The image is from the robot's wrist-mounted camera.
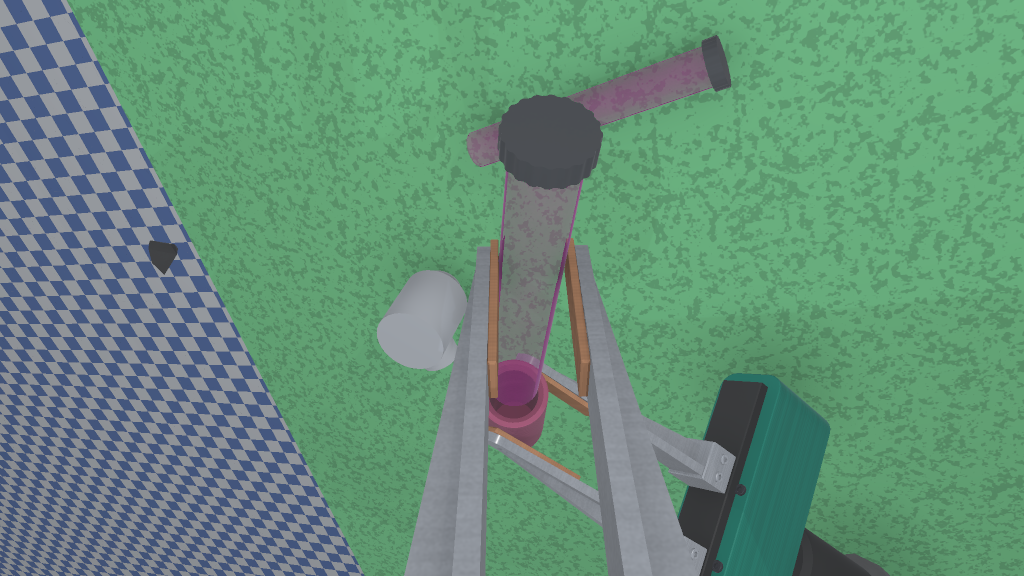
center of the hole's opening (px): (513, 392)
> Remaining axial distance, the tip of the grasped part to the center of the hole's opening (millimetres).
Hard to tell when looking along the axis: about 0 to 16 mm. A look from the side would help.
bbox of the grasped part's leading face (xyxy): [491, 364, 535, 405]
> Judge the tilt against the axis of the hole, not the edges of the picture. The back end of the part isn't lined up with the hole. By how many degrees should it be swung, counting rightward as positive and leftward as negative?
-4.0°
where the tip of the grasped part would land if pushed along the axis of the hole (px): (513, 392)
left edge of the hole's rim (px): (488, 392)
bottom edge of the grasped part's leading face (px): (514, 405)
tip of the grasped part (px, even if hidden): (513, 384)
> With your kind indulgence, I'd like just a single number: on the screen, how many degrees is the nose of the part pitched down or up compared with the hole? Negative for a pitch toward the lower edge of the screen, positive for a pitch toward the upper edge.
-11.5°
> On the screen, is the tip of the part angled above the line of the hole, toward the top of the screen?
No
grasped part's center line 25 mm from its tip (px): (519, 348)
